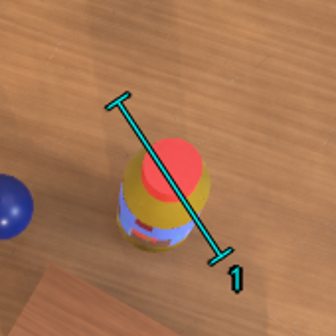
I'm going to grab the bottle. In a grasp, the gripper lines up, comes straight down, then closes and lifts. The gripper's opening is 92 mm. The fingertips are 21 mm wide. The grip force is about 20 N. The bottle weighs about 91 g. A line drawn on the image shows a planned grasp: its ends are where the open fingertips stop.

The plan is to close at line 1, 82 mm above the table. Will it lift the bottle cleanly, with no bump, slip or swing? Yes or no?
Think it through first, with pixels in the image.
Open fingertips: [117, 101] and [220, 256]
Way in: clear.
The fingers overlap it by 21 mm from their tips.
Width at the pads: 31 mm
Once gripped, the pads press on it about 30° from head-on.
Weight: about 91 g
Center of mass: [162, 195], 0 mm horizontally from the middle of where it's gripped
The pads can hold that.
Answer: Yes
